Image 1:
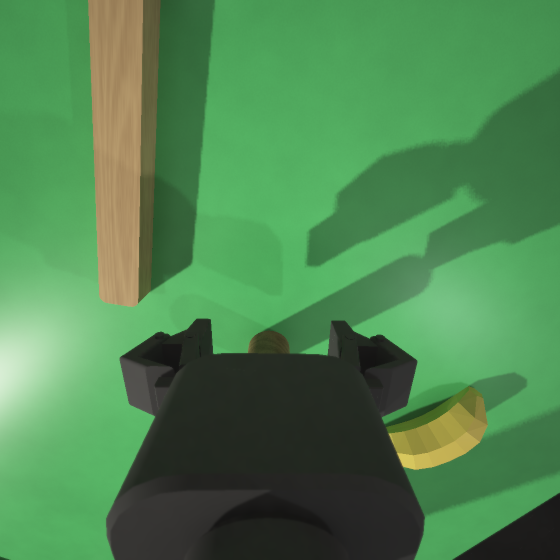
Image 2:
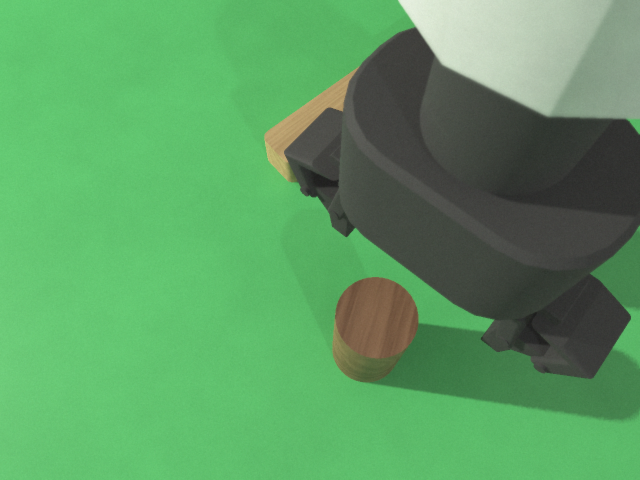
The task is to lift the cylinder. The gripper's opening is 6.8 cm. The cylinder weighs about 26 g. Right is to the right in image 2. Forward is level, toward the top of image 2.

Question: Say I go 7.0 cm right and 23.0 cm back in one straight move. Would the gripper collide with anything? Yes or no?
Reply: Yes
